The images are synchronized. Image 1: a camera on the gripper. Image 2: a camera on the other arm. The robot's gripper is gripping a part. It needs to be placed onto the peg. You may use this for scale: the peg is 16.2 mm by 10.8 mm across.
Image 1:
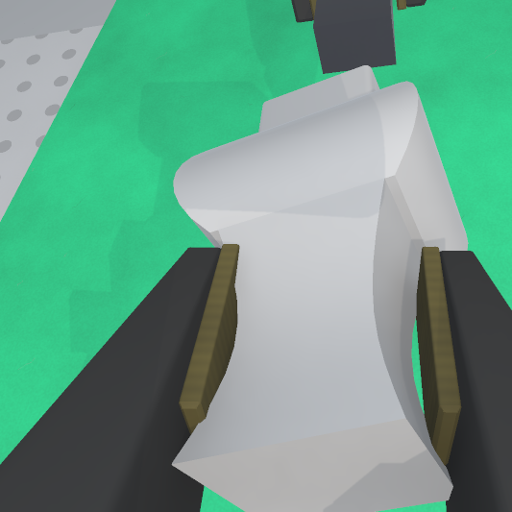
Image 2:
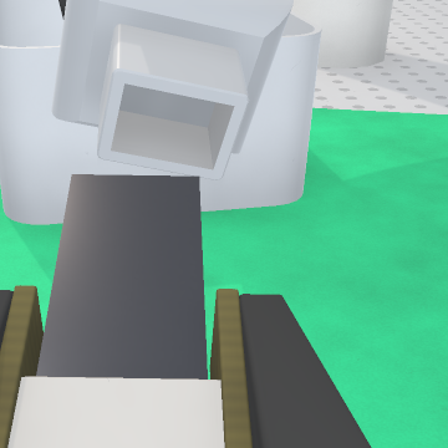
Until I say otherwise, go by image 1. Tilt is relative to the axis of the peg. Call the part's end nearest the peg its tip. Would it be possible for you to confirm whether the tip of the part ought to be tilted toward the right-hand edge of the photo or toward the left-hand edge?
It ought to be tilted toward the right-hand edge.
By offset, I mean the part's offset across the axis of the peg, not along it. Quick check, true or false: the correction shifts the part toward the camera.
True
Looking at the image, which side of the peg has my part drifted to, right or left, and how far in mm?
Left, 4.2 mm
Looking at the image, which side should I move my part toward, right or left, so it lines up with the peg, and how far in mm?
Right, 4.2 mm
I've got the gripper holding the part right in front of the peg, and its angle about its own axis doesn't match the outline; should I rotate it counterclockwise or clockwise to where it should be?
Rotate it 13° clockwise.
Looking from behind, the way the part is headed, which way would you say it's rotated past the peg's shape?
Counterclockwise.
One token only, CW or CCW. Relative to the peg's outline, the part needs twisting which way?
CW
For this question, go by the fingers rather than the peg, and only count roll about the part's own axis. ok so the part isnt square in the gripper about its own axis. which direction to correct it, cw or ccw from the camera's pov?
cw
